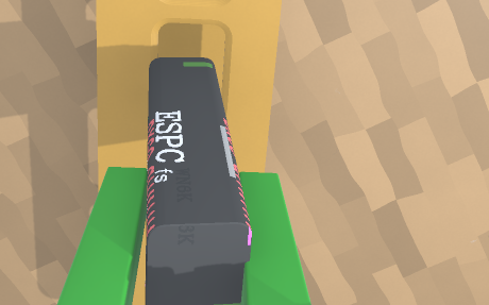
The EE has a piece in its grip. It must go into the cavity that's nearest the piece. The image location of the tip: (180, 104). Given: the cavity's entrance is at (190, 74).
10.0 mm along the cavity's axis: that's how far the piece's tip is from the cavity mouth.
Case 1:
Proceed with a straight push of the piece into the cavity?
Not yet. Tilt the piece's tail end 6 degrees left, pivoting on its tip. Shift the piece 0.0019 m right and 0.0049 m toward the camera. Then slide it straight in.
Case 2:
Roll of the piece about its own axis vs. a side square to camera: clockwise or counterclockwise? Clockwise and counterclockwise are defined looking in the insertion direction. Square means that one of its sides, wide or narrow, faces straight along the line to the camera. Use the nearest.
Clockwise
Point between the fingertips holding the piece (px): (192, 192)
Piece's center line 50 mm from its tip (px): (191, 229)
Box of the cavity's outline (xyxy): [155, 23, 226, 121]
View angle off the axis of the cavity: 27 degrees
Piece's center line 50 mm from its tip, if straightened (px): (167, 229)
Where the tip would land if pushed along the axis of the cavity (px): (182, 88)
